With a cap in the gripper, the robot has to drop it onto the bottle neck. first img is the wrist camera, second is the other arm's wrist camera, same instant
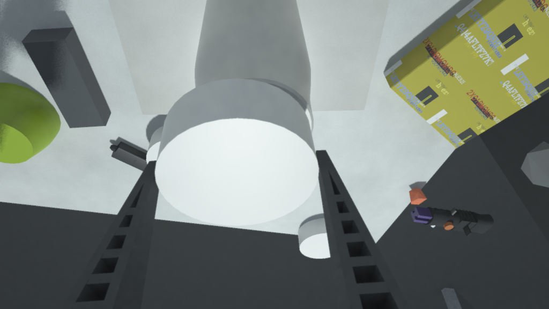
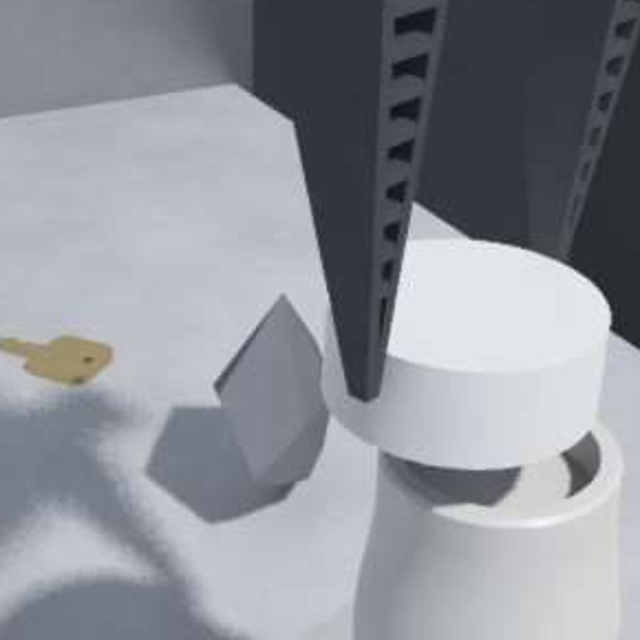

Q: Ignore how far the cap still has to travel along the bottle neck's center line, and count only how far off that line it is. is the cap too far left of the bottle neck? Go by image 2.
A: yes

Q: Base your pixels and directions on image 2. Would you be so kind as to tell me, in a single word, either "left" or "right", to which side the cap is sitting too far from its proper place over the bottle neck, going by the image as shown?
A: left

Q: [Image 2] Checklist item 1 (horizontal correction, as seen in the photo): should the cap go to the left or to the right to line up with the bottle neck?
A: Right

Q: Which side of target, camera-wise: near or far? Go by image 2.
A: Near.

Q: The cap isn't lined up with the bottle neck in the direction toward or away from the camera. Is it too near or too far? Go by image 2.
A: Too near

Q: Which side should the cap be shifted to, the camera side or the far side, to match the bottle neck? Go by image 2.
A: The far side, 1 mm.
